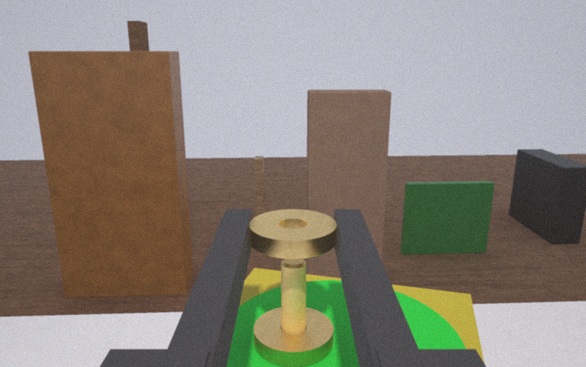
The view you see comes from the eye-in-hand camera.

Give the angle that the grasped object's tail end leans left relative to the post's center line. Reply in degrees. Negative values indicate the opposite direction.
0.0
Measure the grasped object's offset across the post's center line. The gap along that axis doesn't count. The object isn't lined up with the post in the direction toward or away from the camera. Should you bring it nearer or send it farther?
Farther
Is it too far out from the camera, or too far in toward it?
Too far in toward the camera, 4 mm.
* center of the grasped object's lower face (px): [293, 240]
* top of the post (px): [293, 260]
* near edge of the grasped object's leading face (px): [292, 259]
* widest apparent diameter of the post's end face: 19 px
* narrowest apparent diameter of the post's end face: 8 px
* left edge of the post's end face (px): [283, 260]
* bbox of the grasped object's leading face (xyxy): [249, 225, 336, 259]
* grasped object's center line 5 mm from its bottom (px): [293, 228]
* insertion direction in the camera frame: [0.00, 0.96, 0.28]
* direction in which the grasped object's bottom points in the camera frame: [0.00, 0.96, 0.28]
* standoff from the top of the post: 9 mm
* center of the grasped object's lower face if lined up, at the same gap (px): [293, 237]
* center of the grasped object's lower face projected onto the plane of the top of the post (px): [293, 264]
